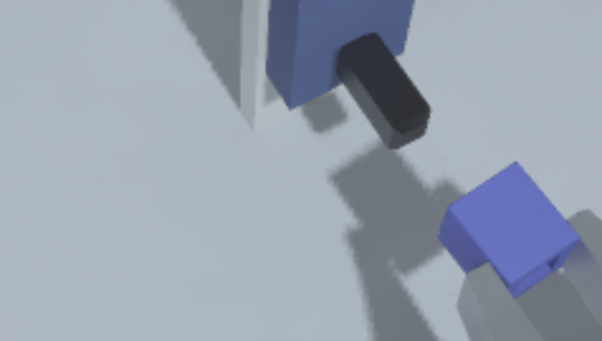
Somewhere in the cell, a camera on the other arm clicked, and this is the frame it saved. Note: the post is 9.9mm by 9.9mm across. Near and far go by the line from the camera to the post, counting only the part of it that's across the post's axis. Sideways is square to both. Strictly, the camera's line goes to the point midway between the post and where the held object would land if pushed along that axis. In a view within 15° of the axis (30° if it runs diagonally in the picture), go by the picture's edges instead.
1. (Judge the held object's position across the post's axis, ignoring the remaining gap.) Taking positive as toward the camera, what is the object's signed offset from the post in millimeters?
+6.0 mm
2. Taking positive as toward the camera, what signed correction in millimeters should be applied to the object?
-6.0 mm
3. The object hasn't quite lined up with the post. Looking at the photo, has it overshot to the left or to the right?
It has overshot to the right.
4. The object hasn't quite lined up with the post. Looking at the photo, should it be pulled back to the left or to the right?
It should be pulled back to the left.
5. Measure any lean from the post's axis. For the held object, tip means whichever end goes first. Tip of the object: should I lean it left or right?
Right.
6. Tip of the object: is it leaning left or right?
Left.
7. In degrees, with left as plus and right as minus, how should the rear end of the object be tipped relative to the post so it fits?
+3°
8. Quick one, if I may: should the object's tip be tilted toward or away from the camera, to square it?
Away
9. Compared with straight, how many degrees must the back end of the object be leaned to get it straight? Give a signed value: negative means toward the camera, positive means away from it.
-4°
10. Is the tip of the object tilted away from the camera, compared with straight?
No
